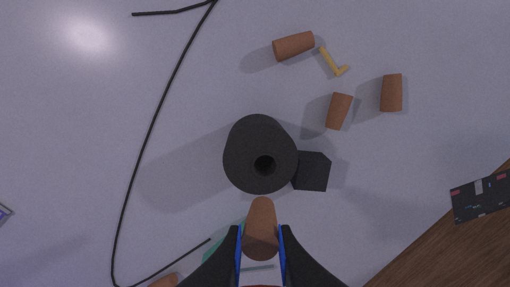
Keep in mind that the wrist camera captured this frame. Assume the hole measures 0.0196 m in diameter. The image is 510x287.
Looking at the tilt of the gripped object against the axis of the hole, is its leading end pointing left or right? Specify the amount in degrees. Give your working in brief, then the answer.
Leading end at (262, 206)
30 mm back along its center line: (260, 237)
If it were straight, that would be at (267, 236)
The difference has a component of 6.8 px left
At about 1.84 px/mm, that's 6.8 / 1.84 = 3.7 mm
Its back end leans asin(3.7 / 30) = 7° that way, so its leading end points right
Answer: right, 7°
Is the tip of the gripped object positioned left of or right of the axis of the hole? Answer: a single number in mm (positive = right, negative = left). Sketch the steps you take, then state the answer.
Leading end at (262, 206), hole at (265, 165)
Gap along the axis ≈ 47.8 mm
Pushed straight in, it lands at (258, 177)
Its miss has a component of 8.8 px left
Scale that way ≈ 1.15 px/mm
Offset = 8.8 / 1.15 = 7.7 mm
Answer: -7.7
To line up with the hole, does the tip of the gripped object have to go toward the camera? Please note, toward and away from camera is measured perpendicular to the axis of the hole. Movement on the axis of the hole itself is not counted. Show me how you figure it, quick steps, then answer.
Leading end at (262, 206), hole at (265, 165)
Gap along the axis ≈ 47.8 mm
Pushed straight in, it lands at (258, 177)
Its miss has a component of 9.8 px away from the camera
Scale that way ≈ 1.07 px/mm
Offset = 9.8 / 1.07 = 9.2 mm
Answer: yes
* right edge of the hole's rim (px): (276, 163)
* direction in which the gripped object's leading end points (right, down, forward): [0.08, -0.28, 0.96]
